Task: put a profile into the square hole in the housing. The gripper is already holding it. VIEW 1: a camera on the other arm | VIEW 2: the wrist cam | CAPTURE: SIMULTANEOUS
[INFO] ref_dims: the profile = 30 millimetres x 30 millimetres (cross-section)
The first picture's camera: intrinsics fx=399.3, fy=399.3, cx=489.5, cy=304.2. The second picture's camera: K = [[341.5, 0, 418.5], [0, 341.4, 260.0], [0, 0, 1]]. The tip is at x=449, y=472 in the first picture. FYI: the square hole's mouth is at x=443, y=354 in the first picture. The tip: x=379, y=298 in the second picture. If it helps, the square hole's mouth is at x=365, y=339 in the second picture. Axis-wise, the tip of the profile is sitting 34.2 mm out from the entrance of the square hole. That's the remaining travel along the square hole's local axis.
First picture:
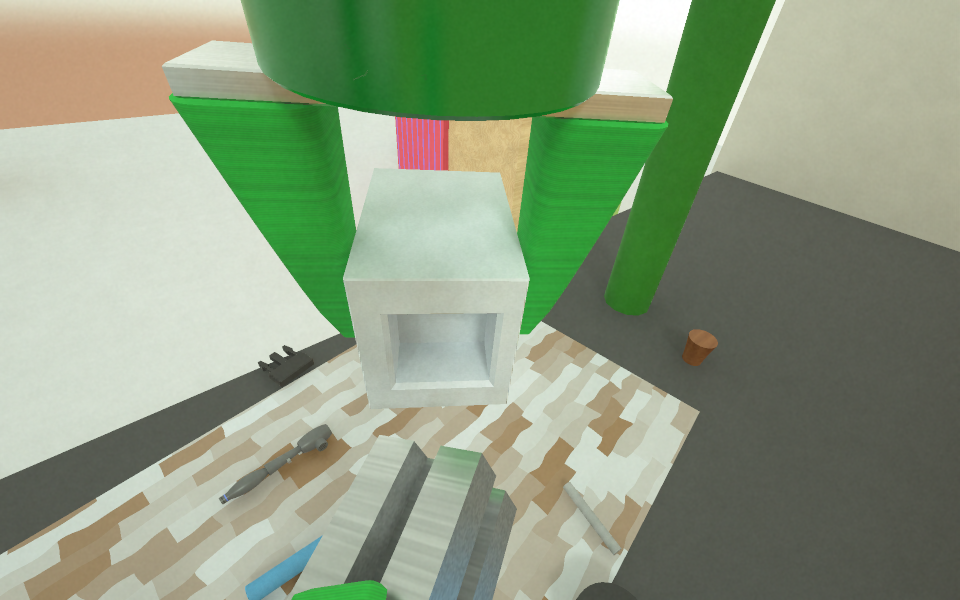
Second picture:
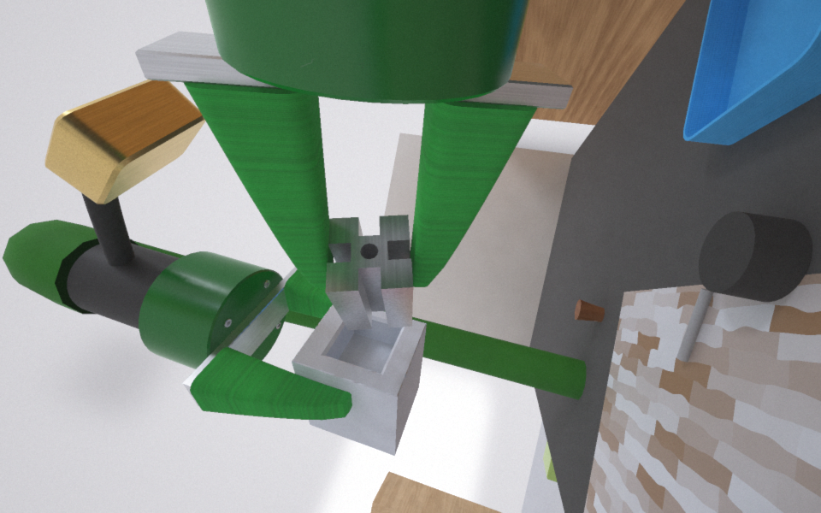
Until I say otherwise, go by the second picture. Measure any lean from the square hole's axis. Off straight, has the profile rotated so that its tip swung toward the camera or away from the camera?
Away from the camera
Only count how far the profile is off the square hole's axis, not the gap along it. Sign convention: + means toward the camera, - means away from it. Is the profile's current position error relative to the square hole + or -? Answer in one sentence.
The error is +.
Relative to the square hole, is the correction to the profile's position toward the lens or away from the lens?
Away from the lens
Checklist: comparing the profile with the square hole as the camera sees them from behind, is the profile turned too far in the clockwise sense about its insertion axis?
No
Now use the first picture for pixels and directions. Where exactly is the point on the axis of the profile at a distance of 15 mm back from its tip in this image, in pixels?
x=425, y=532
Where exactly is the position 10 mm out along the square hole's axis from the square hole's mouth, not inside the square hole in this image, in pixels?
x=443, y=380
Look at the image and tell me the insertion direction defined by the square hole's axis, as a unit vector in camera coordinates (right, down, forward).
[-0.10, -0.66, 0.74]
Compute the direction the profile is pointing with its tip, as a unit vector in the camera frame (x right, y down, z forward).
[0.32, -0.68, 0.66]
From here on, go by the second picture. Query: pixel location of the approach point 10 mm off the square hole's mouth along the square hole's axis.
x=364, y=327
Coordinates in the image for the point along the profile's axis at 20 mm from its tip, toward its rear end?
x=376, y=282
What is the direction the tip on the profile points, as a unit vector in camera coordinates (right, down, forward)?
[-0.03, 0.44, 0.90]
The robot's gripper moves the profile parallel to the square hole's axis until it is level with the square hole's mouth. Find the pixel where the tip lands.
x=380, y=341
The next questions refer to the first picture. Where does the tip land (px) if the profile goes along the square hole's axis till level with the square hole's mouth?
x=447, y=371
